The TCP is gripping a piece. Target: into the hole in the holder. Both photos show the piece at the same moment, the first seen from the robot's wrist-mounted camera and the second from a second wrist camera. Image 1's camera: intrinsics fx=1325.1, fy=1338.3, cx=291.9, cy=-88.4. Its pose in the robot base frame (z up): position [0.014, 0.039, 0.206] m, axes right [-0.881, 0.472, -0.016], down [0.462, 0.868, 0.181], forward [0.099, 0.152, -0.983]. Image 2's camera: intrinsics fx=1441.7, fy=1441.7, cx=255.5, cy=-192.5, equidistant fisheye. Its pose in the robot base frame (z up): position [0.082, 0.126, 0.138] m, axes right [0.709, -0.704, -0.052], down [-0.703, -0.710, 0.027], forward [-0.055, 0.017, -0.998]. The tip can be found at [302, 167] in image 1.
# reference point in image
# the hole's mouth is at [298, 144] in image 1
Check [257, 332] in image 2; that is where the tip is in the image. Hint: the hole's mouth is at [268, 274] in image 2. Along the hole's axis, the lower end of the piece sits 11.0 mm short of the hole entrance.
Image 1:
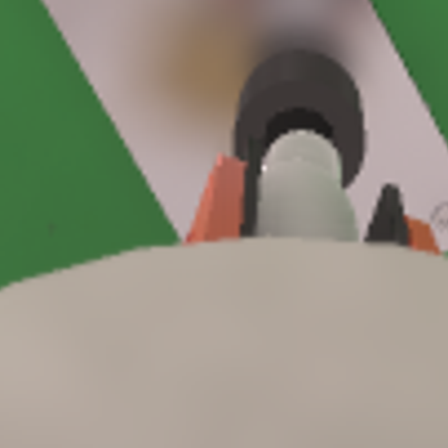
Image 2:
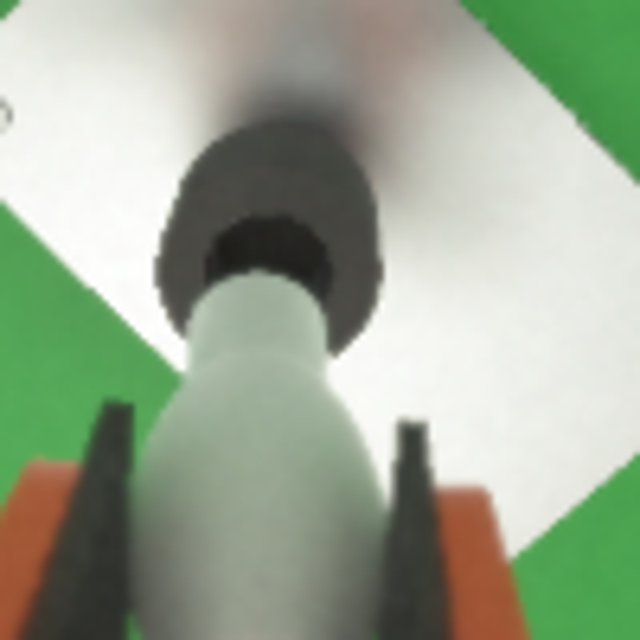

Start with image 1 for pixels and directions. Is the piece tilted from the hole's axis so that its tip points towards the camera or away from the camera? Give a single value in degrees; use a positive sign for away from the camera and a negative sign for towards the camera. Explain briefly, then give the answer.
Tip at [302, 167]
20 mm back along its center line: [295, 217]
If it were straight, that would be at [300, 227]
The difference has a component of 9.6 px towards the camera
At about 7.69 px/mm, that's 9.6 / 7.69 = 1.2 mm
Its tail end leans asin(1.2 / 20) = 3° that way, so its tip points away from the camera
=> 3
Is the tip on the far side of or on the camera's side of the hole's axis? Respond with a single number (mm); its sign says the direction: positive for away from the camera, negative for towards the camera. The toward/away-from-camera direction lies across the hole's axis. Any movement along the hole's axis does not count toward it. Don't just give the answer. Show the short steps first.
Image 1: tip at [302, 167], hole at [298, 144]
Image 2: tip at [257, 332], hole at [268, 274]
Let g be the gap along the axis, d the offset away from image 1's camera, and s the offset to the right in image 1
s ≈ 0.6 mm
In image 1 it looks 3.1 mm out along the axis: 0.35 g + 0.94 d = 3.1
In image 2 it looks 4.6 mm out along the axis: 0.35 g - 0.87 d + 0.35 s = 4.6
Solving: g = 10.8 mm, d = -0.7 mm
=> -0.7
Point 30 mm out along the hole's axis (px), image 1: [296, 230]
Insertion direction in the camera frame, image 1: [0.02, -0.18, 0.98]
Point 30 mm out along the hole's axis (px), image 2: [248, 427]
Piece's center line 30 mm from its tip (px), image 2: [256, 540]
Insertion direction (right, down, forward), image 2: [0.05, -0.03, 1.00]
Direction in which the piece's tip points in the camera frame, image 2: [0.00, -0.08, 1.00]
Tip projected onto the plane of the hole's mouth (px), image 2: [263, 284]
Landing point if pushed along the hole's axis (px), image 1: [302, 139]
